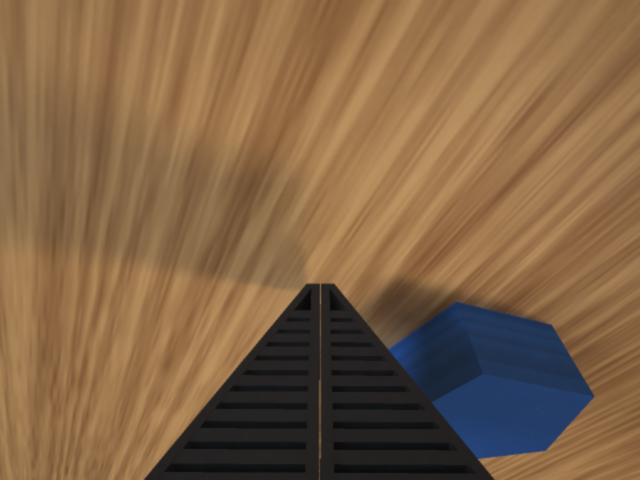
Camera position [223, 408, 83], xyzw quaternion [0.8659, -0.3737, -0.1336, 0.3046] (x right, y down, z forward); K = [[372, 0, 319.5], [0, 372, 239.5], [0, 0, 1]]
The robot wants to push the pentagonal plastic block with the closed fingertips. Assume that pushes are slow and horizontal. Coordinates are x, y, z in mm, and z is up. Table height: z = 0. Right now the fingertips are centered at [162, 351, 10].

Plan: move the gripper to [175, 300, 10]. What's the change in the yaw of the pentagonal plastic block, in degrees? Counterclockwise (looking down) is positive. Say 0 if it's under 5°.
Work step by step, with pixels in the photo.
The push goes from [320, 303] to [457, 356].
In the photo, it goes mostly right.
The center of mass is at [474, 388]. Projected to the push's height, it's at [471, 379].
The push's line passes above the center of mass.
Pushing right, above the center of mass, turns it clockwise.
Answer: -15

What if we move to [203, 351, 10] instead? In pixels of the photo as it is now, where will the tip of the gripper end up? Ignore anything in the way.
[435, 222]

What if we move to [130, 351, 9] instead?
[254, 349]

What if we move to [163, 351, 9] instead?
[322, 299]

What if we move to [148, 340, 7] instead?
[315, 332]

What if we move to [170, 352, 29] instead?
[338, 347]
